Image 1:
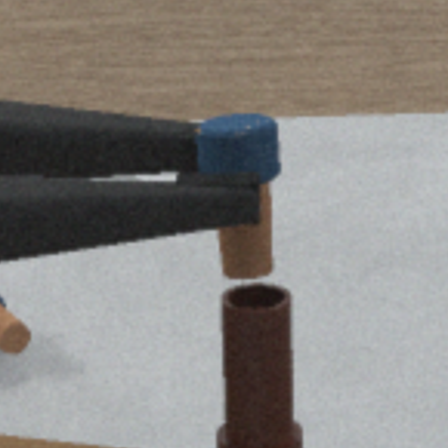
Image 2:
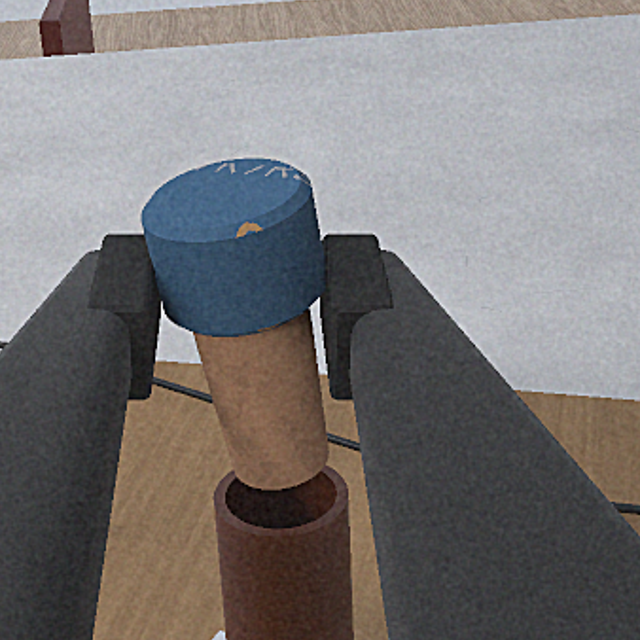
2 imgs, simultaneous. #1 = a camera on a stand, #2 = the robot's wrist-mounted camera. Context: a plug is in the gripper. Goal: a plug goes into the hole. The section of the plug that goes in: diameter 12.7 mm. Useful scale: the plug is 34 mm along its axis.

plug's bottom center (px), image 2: (280, 458)
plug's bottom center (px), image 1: (247, 272)
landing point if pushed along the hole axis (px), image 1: (248, 297)
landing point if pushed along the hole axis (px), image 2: (283, 502)
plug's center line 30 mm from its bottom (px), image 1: (237, 139)
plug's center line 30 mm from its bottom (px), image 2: (231, 225)
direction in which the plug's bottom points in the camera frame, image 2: [0.18, 0.88, 0.44]
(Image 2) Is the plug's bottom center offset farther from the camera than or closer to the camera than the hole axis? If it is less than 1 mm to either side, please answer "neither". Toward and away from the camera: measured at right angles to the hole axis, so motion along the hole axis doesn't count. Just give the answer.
closer
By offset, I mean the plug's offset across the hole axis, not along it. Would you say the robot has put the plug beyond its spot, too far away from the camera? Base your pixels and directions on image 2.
No
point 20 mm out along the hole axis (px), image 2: (271, 343)
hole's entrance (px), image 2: (280, 494)
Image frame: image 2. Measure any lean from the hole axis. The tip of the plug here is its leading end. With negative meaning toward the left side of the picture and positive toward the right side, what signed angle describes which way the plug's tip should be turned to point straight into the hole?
-7°
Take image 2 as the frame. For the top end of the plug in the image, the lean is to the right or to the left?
left
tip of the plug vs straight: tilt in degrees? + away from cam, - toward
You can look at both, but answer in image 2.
+3°
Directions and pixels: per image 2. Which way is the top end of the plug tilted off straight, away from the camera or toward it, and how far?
Toward the camera, 3 degrees
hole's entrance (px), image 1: (256, 297)
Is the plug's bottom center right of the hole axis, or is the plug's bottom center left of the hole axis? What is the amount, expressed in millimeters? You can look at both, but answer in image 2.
right, 0.3 mm
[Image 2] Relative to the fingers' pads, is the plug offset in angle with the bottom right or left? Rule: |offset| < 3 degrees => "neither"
right
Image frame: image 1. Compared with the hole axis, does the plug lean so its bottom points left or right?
right
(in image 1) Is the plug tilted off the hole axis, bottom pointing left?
no
